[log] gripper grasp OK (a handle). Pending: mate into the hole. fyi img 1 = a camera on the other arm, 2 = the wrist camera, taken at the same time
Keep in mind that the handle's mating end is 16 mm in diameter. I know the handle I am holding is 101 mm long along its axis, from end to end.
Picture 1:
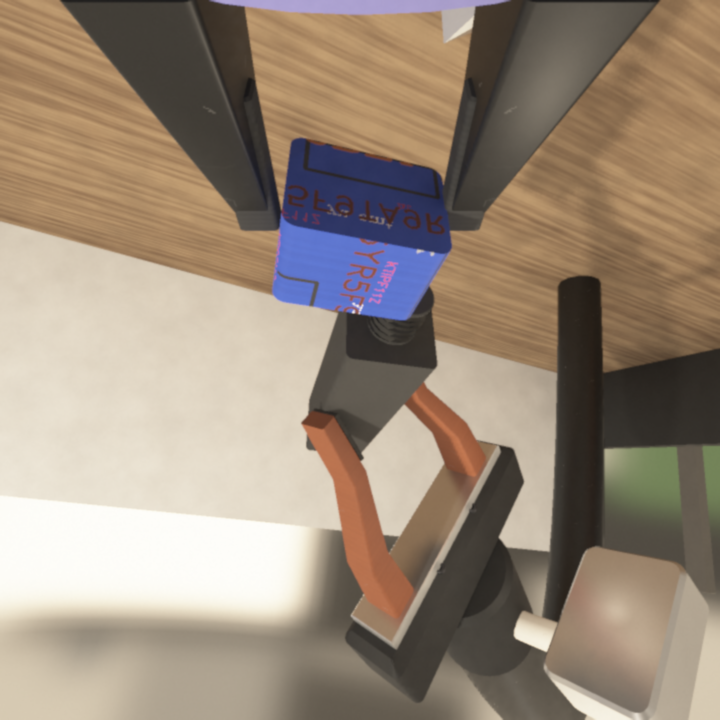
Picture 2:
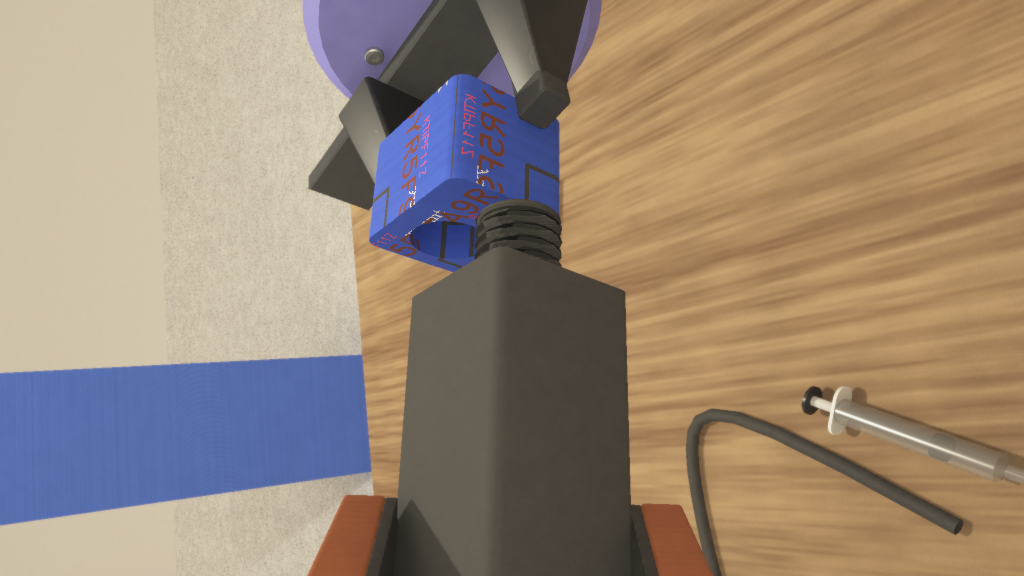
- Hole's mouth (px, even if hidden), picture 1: (326, 265)
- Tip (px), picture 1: (408, 292)
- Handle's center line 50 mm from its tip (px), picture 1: (362, 375)
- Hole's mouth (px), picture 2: (449, 240)
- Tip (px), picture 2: (518, 219)
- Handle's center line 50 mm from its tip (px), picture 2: (512, 497)
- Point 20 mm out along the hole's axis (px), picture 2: (443, 330)
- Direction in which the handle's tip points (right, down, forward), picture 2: [0.03, -0.91, 0.42]
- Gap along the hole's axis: 5.2 mm
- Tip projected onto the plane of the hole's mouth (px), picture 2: (519, 195)
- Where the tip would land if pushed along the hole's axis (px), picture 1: (415, 280)
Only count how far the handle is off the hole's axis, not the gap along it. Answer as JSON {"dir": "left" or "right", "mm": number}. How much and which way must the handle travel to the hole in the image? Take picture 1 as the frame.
{"dir": "left", "mm": 22.5}
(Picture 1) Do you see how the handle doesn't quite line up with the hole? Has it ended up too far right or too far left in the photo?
It's ended up too far right.
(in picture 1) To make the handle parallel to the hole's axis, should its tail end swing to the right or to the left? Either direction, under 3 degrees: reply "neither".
neither
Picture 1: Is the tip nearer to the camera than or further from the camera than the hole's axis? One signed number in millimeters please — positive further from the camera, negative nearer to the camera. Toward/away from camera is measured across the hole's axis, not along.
7.3
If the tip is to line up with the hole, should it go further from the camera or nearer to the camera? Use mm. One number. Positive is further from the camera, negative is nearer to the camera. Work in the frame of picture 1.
-7.3
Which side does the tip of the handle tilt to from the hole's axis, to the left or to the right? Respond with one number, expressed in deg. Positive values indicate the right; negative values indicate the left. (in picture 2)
0.2
